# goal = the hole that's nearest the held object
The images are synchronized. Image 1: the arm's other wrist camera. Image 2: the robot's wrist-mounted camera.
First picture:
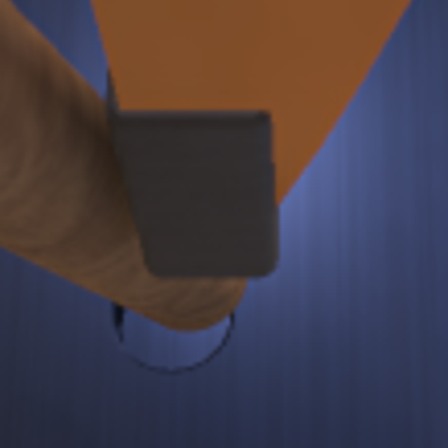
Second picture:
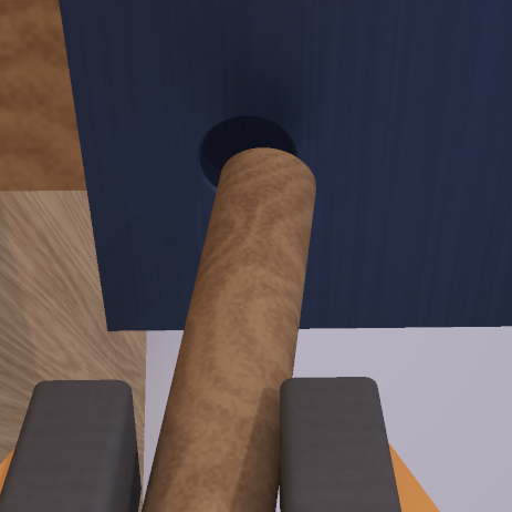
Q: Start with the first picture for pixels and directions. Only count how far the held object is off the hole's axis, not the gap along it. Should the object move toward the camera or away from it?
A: toward

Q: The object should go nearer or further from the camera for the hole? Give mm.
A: Nearer, 0.9 mm.

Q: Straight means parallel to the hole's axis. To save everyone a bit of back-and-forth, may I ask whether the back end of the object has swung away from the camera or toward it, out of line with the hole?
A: Toward

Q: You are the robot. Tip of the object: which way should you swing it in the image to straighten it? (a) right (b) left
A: b

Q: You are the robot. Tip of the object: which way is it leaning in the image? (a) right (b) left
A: a

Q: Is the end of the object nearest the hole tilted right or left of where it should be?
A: right

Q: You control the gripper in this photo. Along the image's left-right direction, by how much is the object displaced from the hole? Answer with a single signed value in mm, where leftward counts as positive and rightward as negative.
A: -3.3 mm
